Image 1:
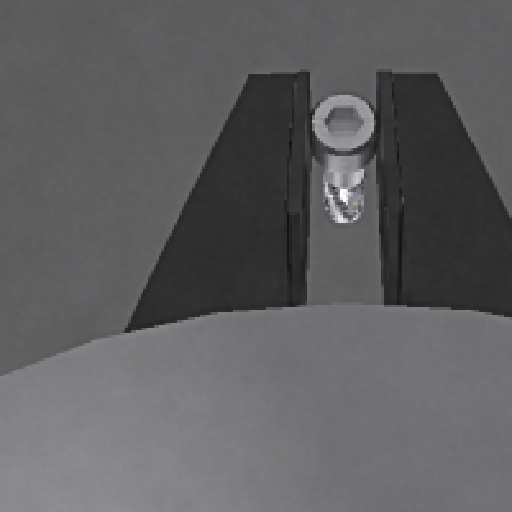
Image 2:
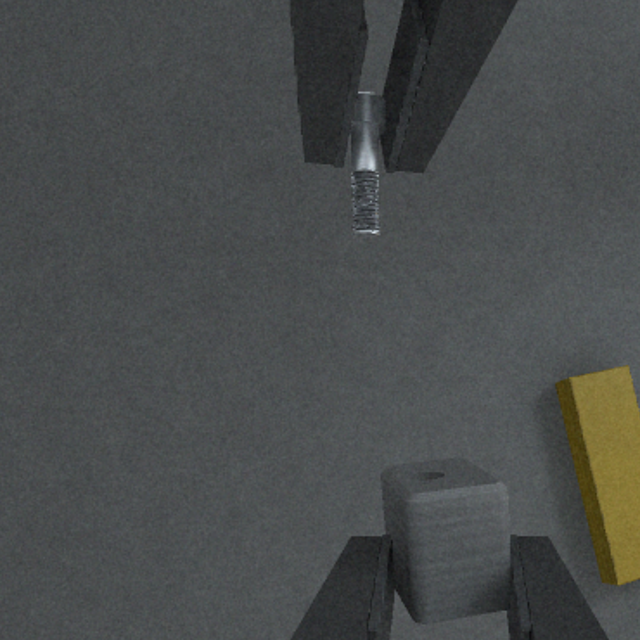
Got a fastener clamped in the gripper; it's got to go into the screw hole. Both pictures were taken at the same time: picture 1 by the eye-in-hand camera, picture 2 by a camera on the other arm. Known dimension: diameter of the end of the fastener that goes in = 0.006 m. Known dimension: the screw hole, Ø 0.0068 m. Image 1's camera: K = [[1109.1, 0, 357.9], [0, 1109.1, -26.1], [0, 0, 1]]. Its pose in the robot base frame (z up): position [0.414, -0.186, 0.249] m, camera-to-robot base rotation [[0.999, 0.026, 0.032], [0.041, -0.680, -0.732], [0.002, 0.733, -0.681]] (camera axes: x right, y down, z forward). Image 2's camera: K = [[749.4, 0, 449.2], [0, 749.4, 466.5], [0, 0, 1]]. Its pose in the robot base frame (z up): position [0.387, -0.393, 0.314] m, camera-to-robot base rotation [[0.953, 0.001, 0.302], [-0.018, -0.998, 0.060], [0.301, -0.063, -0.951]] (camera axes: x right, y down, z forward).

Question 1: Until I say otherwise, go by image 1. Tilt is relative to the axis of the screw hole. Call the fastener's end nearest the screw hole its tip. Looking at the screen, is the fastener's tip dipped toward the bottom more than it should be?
Yes
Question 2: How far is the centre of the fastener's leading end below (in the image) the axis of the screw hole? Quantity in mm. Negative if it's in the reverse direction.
-26
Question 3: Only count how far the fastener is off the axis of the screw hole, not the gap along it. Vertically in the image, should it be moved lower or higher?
Lower
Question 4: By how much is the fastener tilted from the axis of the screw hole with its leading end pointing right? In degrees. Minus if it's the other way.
-5.4
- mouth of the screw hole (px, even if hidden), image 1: [384, 425]
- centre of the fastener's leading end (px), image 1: [344, 205]
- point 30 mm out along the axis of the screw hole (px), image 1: [371, 404]
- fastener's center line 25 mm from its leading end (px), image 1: [343, 131]
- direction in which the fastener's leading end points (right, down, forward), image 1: [-0.01, 0.56, 0.83]
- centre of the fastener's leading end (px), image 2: [366, 235]
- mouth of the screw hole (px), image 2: [427, 476]
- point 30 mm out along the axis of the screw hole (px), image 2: [416, 320]
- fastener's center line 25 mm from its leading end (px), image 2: [364, 113]
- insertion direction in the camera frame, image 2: [0.06, 0.97, 0.23]
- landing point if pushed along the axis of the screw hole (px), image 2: [384, 453]
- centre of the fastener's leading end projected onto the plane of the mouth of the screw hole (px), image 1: [368, 276]
